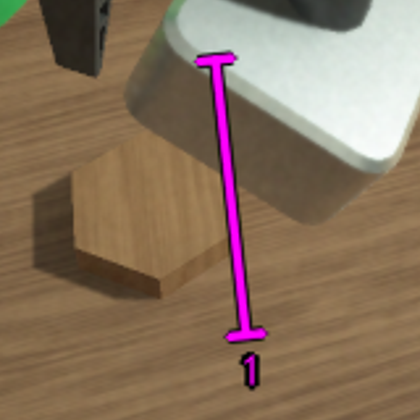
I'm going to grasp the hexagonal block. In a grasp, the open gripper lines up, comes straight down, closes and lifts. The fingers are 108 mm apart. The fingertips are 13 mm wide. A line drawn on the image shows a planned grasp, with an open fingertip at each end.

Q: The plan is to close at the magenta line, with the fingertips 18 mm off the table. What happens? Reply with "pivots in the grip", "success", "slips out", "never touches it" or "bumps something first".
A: never touches it
